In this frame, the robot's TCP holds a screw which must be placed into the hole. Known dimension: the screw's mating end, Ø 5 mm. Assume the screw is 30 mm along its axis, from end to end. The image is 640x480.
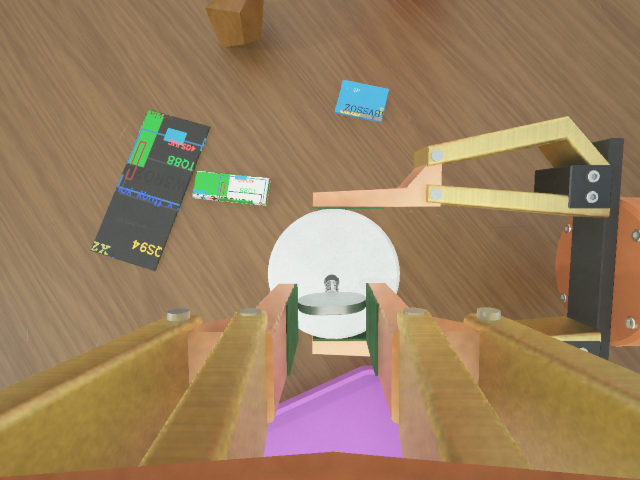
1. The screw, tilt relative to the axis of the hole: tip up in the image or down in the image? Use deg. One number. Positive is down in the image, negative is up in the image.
-3

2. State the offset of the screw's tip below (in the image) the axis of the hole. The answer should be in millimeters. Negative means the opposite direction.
-0.1
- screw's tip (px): (331, 285)
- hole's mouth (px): (331, 282)
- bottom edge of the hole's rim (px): (331, 289)
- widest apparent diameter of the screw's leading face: 13 px
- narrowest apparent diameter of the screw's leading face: 12 px
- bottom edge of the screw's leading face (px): (331, 292)

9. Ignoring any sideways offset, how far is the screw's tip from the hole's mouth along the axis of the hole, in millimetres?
Can't tell exactly when looking along the axis: roughly 0 to 14 mm. A side view would help.
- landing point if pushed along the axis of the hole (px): (331, 281)
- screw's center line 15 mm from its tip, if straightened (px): (331, 294)
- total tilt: 3°
